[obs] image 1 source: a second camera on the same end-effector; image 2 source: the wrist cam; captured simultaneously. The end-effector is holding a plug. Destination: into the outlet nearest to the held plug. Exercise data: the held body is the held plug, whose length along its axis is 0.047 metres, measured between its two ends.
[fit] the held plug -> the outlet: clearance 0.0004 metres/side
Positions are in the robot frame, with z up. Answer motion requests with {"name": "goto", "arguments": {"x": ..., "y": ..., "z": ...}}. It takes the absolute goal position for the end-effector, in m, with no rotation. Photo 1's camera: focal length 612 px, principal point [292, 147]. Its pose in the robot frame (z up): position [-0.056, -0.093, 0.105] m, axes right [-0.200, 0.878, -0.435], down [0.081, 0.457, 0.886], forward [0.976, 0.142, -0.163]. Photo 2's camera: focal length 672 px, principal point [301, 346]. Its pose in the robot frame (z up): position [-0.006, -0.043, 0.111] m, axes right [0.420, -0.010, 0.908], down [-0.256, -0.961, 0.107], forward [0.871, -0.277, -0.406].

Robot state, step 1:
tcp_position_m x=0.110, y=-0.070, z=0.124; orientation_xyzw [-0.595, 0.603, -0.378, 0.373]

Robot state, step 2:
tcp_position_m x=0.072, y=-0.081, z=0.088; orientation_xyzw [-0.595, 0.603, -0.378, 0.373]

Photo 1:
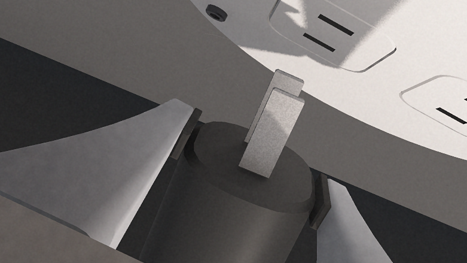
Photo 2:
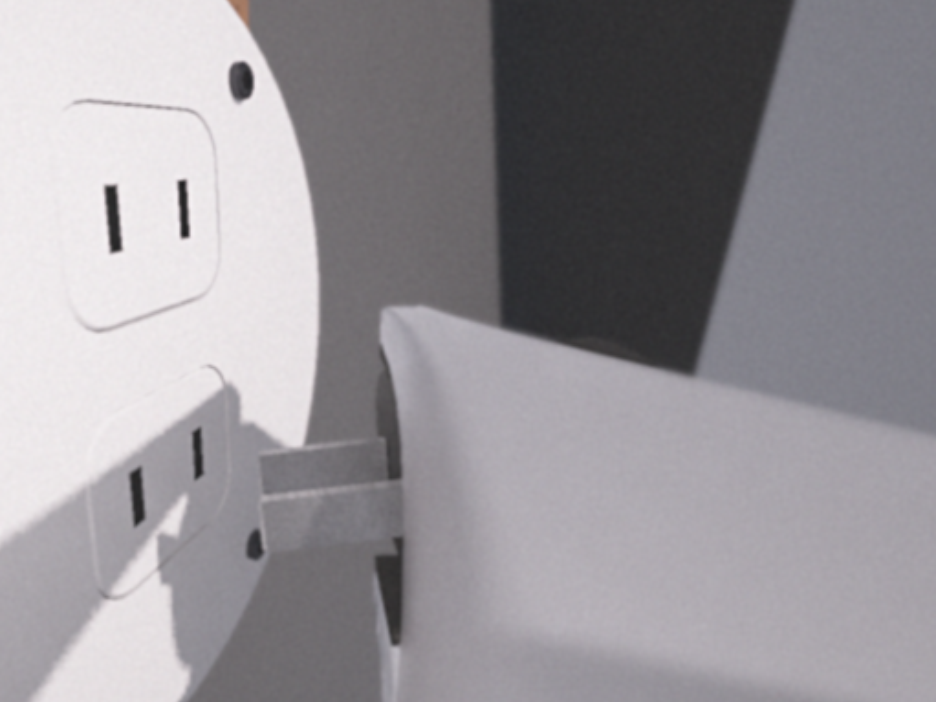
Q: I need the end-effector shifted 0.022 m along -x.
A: {"name": "goto", "arguments": {"x": 0.050, "y": -0.081, "z": 0.088}}
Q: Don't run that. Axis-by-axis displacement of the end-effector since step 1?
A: x=-0.038, y=-0.011, z=-0.036
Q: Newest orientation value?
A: [-0.595, 0.603, -0.378, 0.373]
